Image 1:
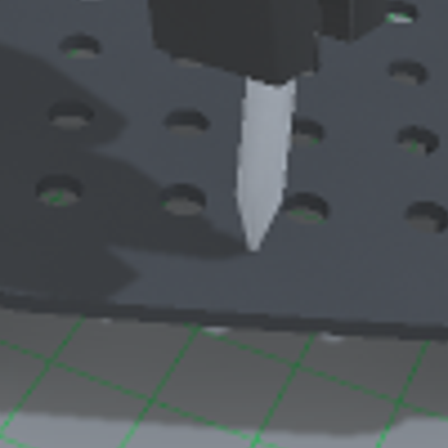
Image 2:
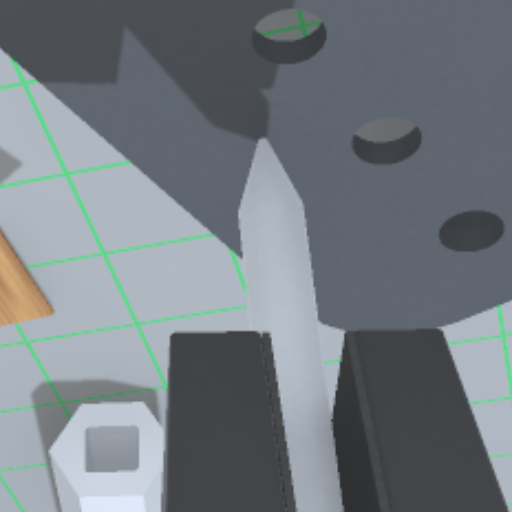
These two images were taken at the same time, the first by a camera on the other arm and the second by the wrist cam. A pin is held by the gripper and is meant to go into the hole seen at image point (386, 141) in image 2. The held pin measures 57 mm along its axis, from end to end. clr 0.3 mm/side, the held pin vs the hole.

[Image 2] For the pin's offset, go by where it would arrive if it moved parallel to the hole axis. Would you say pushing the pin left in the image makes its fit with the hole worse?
Yes

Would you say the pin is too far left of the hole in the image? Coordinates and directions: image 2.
Yes

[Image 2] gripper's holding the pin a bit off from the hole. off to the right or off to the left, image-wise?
to the left

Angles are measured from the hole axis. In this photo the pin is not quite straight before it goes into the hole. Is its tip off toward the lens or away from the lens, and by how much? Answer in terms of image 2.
Away from the lens, 3°

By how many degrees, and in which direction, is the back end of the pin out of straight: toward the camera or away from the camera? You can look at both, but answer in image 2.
3°, toward the camera

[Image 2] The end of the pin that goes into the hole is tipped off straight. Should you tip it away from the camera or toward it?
toward

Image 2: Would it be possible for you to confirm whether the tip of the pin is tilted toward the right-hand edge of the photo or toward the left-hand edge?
It is tilted toward the left-hand edge.

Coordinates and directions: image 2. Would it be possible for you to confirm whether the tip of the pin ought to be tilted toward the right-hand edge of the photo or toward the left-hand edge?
It ought to be tilted toward the right-hand edge.

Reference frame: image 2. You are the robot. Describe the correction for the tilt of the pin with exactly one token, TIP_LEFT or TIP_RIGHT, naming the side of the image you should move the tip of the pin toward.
TIP_RIGHT
